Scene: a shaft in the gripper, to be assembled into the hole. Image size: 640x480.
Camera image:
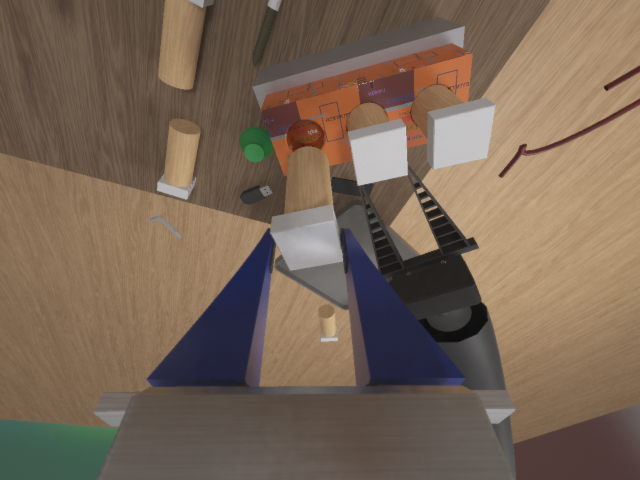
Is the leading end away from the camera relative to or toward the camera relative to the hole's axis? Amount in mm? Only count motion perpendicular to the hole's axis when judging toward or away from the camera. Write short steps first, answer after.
Leading end at [308, 165], hole at [305, 139]
Gap along the axis ≈ 27.2 mm
Pushed straight in, it lands at [308, 147]
Its miss has a component of 7.9 px away from the camera
Scale that way ≈ 1.28 px/mm
Offset = 7.9 / 1.28 = 6.2 mm
So: Away, 6.2 mm
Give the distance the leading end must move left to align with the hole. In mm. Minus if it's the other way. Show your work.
Leading end at [308, 165], hole at [305, 139]
Gap along the axis ≈ 27.2 mm
Pushed straight in, it lands at [308, 147]
Its miss has a component of 3.1 px right
Scale that way ≈ 1.34 px/mm
Offset = 3.1 / 1.34 = 2.3 mm
So: 2.3
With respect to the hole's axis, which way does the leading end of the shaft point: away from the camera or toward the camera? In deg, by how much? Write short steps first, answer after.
If it were straight, the shaft would be seen about 29° from end-on
It's seen about 32° from end-on
Its rear end leans 32 - 29 = 3° away from the camera, so its leading end points toward the camera
So: Toward, 3°
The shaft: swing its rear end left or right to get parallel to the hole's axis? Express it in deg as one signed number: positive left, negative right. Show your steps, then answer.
Leading end at [308, 165]
50 mm back along its center line: [309, 213]
If it were straight, that would be at [308, 209]
The difference has a component of 1.1 px right
At about 1.78 px/mm, that's 1.1 / 1.78 = 0.6 mm
Its rear end leans asin(0.6 / 50) = 1° that way, so its leading end points left
So: 1
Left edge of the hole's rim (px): [286, 138]
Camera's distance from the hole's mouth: 22.6 cm
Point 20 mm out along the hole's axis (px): [305, 151]
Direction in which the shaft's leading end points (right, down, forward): [-0.03, -0.72, 0.69]
